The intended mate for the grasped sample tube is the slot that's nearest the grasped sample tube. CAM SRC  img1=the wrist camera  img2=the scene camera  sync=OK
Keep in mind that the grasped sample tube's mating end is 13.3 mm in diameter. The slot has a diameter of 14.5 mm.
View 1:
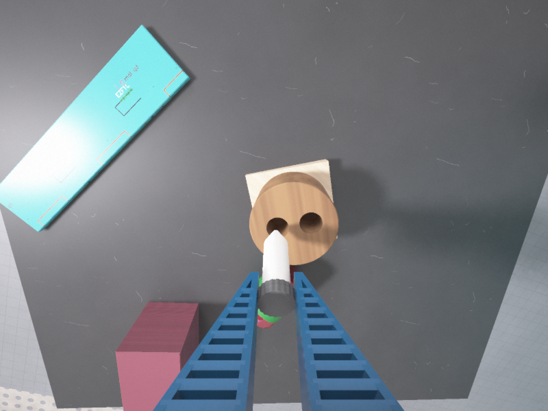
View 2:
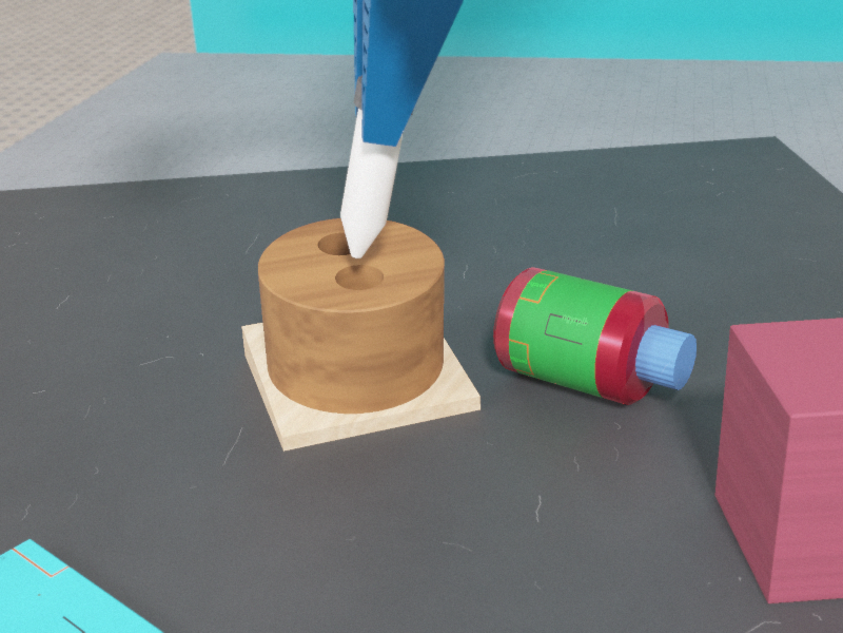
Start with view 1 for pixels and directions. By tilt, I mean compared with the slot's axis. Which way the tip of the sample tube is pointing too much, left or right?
It points too much to the left.
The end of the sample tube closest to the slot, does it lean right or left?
It leans left.
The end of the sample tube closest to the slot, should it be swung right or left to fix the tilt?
It should be swung right.
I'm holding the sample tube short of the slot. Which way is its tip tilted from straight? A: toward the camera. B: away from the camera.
A
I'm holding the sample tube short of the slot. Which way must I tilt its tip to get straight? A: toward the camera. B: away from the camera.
B
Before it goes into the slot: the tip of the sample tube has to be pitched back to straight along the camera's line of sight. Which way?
Away from the lens
